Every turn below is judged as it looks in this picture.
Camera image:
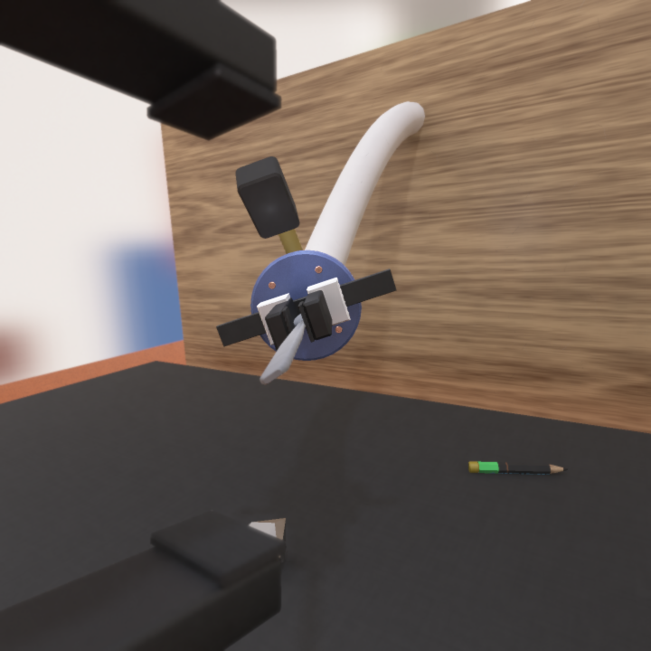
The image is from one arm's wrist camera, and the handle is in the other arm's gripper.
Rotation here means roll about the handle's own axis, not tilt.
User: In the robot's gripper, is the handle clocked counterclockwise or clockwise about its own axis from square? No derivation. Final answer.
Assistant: counterclockwise
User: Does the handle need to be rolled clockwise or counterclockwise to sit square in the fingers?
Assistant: clockwise
